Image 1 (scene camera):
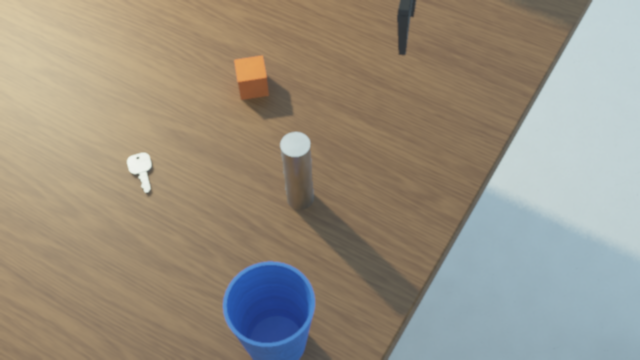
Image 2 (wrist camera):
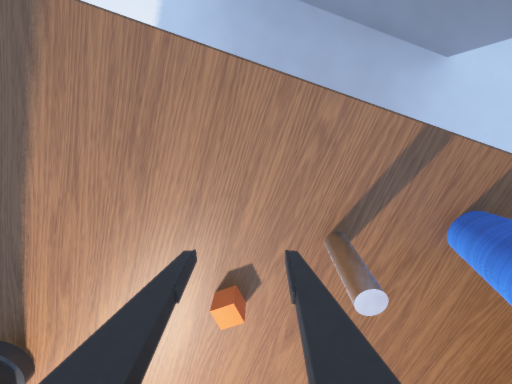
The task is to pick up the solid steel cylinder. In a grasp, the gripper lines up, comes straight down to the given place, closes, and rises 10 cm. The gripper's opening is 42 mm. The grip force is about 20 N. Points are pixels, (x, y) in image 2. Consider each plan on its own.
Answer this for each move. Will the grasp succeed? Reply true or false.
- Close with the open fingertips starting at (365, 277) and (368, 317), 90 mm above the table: true
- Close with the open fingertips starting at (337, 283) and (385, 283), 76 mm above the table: true
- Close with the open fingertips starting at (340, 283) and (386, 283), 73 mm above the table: true
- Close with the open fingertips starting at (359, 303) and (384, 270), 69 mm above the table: false
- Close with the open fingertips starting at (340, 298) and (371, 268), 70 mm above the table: true
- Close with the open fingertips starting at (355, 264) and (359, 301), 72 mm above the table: true
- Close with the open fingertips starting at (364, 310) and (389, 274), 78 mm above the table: false
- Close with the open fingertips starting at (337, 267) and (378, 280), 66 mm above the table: true
